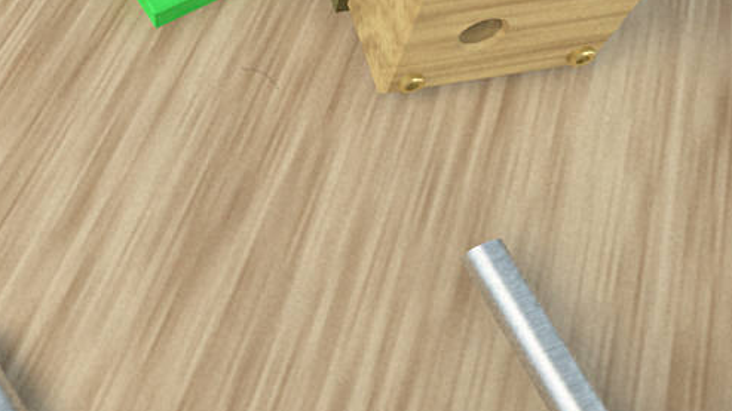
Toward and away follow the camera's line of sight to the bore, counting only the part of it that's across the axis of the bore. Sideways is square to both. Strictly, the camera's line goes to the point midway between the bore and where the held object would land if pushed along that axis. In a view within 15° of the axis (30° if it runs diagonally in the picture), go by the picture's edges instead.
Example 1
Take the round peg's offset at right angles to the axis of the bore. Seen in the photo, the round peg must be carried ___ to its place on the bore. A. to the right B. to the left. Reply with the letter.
A

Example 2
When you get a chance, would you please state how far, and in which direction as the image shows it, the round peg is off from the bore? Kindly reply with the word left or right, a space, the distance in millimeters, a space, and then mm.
left 15 mm

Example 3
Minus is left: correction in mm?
15 mm

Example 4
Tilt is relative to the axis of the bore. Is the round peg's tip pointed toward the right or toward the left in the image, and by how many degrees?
Toward the left, 10°

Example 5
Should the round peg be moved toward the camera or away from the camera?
toward the camera

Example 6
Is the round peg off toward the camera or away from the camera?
away from the camera

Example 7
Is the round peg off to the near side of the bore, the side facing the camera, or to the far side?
far
